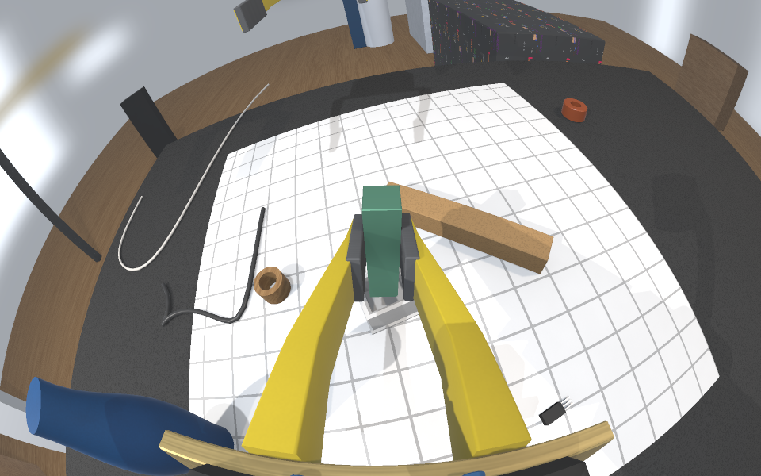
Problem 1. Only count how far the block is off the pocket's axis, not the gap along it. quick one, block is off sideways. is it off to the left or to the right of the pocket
to the right
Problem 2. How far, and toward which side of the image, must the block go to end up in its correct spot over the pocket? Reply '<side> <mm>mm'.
left 1.0mm
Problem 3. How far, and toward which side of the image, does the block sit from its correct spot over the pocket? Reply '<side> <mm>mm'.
right 1.0mm
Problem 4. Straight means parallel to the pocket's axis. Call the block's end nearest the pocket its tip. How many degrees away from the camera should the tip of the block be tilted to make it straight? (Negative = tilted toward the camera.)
3°
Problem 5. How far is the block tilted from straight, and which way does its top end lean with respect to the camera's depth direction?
3 degrees, top end away from the camera
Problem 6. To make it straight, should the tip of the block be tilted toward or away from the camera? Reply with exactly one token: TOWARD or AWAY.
AWAY
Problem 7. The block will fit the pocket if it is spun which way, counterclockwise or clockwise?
counterclockwise
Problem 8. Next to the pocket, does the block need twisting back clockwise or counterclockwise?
counterclockwise
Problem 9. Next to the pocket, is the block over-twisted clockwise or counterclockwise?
clockwise
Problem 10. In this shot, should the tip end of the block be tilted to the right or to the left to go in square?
It should be tilted to the right.
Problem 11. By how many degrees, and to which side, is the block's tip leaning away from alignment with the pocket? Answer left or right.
10 degrees, left
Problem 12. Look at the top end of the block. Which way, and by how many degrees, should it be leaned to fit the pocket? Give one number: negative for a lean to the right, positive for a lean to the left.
+10°
